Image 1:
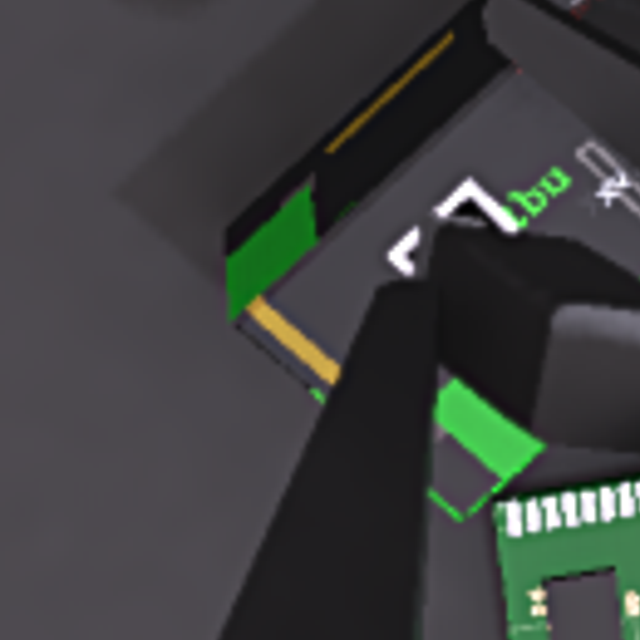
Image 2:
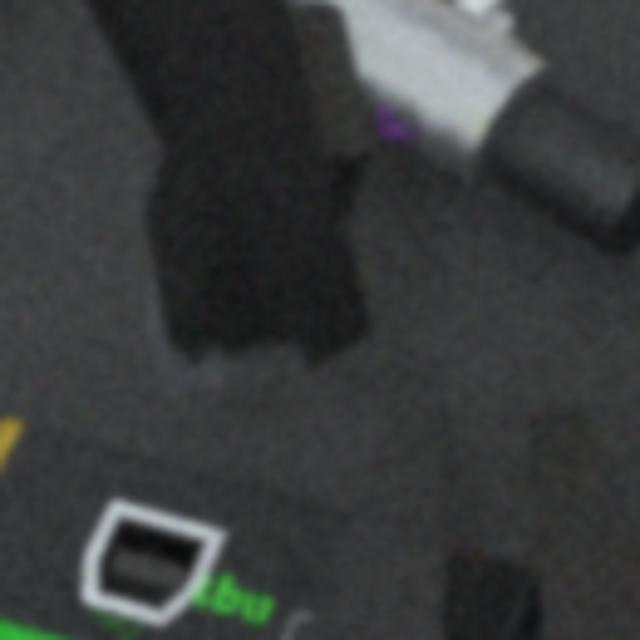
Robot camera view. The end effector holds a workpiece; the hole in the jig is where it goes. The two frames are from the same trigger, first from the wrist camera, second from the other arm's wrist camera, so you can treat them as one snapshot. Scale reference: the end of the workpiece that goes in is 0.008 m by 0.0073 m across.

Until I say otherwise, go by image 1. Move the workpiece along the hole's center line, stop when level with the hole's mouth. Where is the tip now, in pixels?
(427, 160)
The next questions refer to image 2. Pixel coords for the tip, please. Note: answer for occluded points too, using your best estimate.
(199, 349)
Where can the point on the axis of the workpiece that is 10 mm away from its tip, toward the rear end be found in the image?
(218, 290)
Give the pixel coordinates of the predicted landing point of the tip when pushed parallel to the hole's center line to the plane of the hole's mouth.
(229, 489)
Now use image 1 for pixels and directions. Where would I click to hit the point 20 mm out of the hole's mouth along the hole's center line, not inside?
(489, 348)
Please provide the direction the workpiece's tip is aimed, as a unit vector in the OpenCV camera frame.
[-0.35, -0.16, 0.92]
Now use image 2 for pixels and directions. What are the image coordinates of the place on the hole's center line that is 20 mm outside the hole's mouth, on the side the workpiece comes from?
(112, 441)
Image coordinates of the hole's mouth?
(146, 564)
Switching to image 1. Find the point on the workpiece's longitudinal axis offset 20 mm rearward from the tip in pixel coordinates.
(531, 316)
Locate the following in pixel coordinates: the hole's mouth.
(464, 251)
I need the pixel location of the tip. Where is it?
(452, 261)
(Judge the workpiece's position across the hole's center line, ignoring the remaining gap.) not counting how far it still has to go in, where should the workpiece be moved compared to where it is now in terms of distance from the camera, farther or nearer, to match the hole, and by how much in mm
farther, 10.0 mm
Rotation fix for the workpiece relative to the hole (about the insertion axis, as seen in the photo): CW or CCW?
CW
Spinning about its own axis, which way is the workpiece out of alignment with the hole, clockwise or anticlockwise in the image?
It's out anticlockwise.
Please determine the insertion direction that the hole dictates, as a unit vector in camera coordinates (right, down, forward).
[-0.14, -0.37, 0.92]
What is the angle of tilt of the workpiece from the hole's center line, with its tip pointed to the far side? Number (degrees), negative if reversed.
8.7
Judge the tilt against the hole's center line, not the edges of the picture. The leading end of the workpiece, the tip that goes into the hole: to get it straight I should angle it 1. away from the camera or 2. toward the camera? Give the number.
2
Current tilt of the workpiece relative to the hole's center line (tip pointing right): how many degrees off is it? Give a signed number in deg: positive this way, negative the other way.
-14.5
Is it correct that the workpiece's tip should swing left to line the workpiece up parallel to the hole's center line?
no
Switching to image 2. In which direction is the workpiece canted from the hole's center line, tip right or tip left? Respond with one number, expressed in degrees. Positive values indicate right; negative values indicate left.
-13.7
